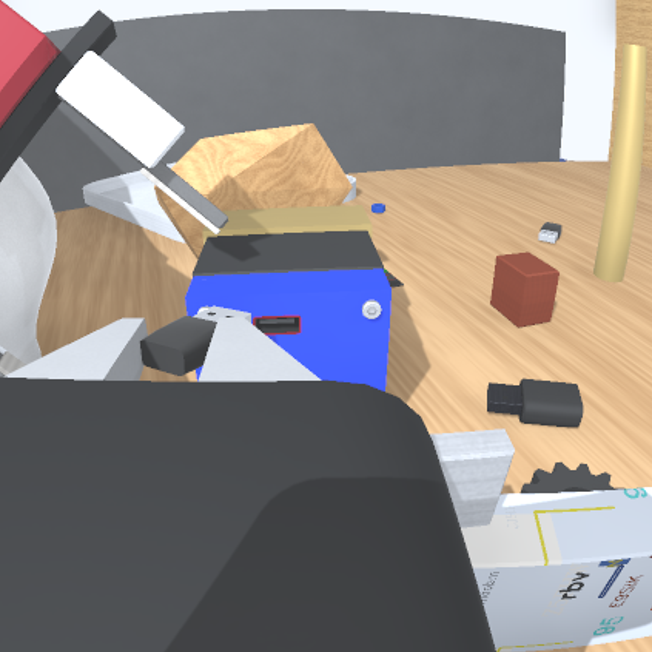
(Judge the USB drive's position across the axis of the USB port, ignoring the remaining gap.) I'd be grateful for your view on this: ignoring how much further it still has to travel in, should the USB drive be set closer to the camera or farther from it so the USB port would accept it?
farther

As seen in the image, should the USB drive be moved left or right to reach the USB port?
Right

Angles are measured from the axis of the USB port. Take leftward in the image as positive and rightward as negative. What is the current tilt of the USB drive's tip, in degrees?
-27.6°

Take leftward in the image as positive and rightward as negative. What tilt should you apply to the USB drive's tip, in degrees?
27.6°

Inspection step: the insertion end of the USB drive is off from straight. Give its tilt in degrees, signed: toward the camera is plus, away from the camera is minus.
-4.1°
